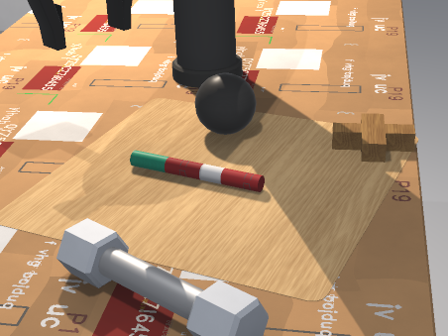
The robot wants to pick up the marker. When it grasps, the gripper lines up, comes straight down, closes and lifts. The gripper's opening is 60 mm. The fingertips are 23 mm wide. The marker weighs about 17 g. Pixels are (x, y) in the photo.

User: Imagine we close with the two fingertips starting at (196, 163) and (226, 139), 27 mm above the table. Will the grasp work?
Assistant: No.
